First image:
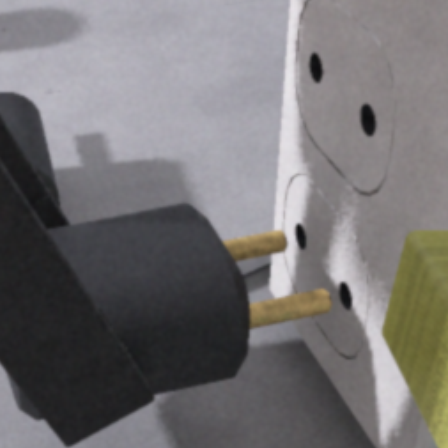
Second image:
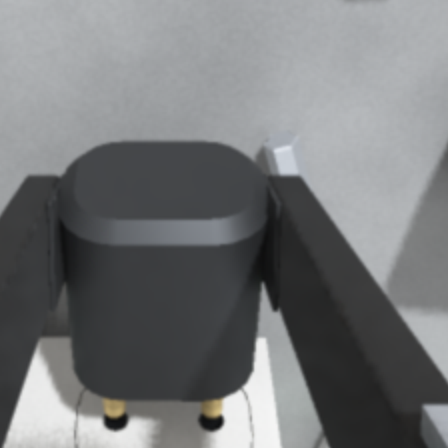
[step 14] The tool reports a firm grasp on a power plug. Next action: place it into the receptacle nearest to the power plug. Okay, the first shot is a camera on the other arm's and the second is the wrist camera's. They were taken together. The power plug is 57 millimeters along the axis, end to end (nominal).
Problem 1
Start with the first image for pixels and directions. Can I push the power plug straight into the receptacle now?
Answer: Yes. It's lined up and straight, so guide it straight in.
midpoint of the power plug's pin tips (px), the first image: [304, 269]
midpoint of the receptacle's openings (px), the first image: [322, 265]
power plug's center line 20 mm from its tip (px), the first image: [200, 290]
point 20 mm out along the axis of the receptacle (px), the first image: [218, 286]
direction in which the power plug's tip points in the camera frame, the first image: [0.97, -0.20, 0.12]
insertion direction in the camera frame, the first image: [0.97, -0.20, 0.12]
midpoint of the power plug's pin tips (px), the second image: [163, 409]
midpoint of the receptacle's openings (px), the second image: [163, 420]
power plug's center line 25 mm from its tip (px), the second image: [163, 320]
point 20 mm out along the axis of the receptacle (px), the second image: [163, 352]
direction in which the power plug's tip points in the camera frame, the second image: [0.01, 0.81, 0.59]
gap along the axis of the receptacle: 3.4 mm
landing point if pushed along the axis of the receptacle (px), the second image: [163, 420]
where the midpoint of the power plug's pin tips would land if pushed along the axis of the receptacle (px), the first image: [322, 265]

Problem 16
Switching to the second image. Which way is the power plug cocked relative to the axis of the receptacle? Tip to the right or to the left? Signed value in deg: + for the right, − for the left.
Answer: 0
